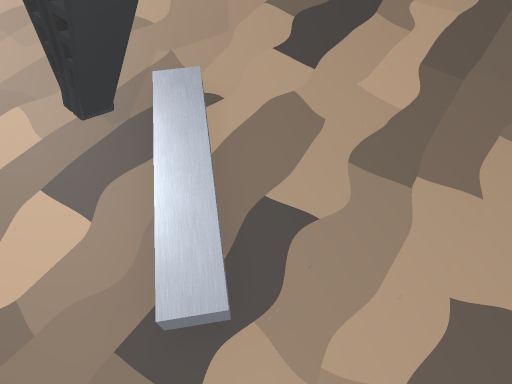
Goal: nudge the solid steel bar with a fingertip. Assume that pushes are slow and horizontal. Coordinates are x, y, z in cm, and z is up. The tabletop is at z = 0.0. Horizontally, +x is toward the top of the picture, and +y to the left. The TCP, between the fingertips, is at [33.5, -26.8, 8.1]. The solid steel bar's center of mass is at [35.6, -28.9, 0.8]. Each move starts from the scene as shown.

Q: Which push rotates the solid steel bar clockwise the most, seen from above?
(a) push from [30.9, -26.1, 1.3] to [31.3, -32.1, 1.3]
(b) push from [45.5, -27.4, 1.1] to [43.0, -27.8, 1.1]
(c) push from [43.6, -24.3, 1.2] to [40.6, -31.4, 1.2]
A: (c)

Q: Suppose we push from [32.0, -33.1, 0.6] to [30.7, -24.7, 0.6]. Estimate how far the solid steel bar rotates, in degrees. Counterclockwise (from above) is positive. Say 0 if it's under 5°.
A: -42

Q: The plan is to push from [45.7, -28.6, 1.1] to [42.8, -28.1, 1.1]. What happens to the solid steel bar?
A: It slides along with almost no turn.

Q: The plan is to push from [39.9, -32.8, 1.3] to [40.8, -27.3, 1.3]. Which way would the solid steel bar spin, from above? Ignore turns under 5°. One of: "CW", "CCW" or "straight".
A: CCW

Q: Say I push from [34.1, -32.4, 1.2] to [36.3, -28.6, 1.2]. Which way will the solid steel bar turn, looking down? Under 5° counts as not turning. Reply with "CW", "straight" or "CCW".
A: straight

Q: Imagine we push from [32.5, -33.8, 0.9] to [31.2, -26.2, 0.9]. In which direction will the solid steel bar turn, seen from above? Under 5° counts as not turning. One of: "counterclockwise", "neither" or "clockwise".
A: clockwise
